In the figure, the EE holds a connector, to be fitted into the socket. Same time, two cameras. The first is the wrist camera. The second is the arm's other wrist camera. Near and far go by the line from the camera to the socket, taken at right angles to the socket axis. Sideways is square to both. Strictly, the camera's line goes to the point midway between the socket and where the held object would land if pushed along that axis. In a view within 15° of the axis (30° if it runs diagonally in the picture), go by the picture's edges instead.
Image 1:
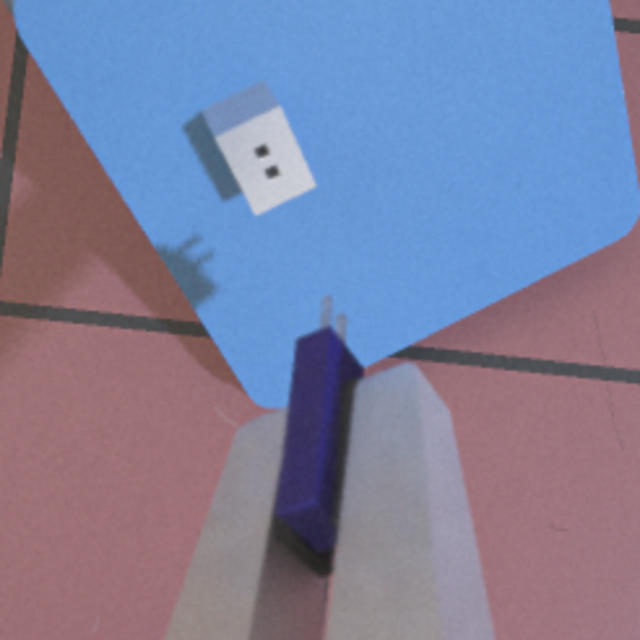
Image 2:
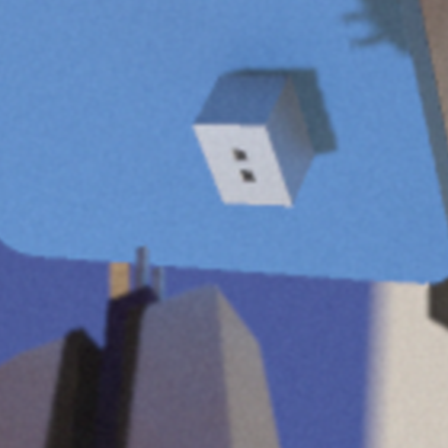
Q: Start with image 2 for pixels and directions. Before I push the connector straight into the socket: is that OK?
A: Not yet. Swing the connector's rear end 16.8 deg to the left and 13.8 deg away from the viewer, pivoting on its tip. Twist it 10.4 deg clockwise, as seen from its rear end. Shift the connector 3.4 mm to the right and 5.8 mm away from the viewer. Then guide it straight in.

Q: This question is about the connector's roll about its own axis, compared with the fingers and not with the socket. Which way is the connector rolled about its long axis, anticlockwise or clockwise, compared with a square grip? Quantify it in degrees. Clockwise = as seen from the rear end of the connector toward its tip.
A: 0.0 deg
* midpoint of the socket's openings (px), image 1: [267, 162]
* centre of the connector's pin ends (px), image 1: [334, 307]
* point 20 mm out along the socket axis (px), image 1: [321, 260]
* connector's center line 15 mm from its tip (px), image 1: [324, 426]
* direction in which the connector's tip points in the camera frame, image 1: [0.00, -0.76, 0.65]
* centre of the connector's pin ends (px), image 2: [151, 260]
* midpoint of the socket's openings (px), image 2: [243, 166]
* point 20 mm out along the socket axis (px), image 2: [161, 331]
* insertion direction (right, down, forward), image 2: [0.35, -0.78, 0.51]
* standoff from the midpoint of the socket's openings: 18.1 mm
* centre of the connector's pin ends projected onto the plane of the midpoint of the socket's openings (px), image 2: [229, 109]
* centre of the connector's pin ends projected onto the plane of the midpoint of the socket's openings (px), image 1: [286, 218]

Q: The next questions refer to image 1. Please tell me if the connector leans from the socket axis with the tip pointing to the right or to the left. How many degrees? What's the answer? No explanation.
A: 21.6 deg right

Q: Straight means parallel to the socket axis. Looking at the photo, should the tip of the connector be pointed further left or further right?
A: It should be pointed further left.

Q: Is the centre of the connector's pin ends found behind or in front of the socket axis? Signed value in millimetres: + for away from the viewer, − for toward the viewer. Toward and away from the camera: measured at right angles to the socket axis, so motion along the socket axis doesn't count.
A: 6.7

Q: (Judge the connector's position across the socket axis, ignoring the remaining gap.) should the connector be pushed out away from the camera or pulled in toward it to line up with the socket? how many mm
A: pulled in toward the camera, 6.7 mm
